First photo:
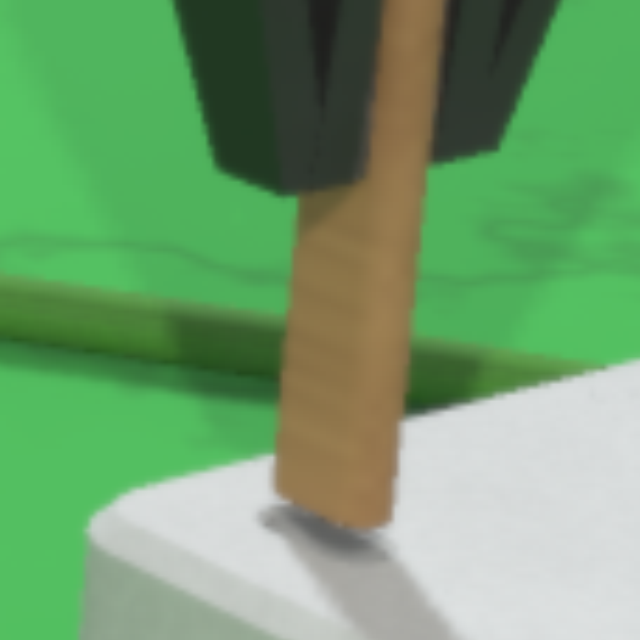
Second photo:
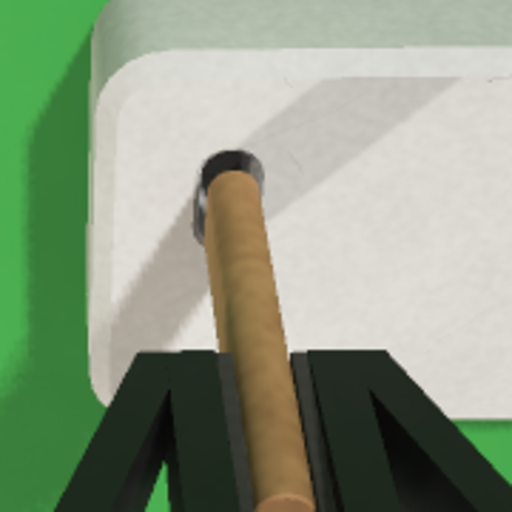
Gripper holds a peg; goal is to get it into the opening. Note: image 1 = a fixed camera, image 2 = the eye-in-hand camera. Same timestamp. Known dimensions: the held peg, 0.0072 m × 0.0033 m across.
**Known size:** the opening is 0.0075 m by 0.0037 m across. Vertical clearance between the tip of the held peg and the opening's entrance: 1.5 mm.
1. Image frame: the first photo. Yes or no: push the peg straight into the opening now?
Yes. It's lined up and straight, so guide it straight in.
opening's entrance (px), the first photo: (327, 533)
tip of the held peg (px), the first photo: (331, 505)
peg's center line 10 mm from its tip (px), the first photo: (349, 314)
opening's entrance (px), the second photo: (227, 201)
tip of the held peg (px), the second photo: (230, 215)
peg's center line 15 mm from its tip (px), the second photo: (253, 358)
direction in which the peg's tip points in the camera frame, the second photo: [0.02, -0.64, 0.77]
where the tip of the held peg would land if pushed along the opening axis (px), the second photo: (228, 202)
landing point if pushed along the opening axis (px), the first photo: (328, 533)
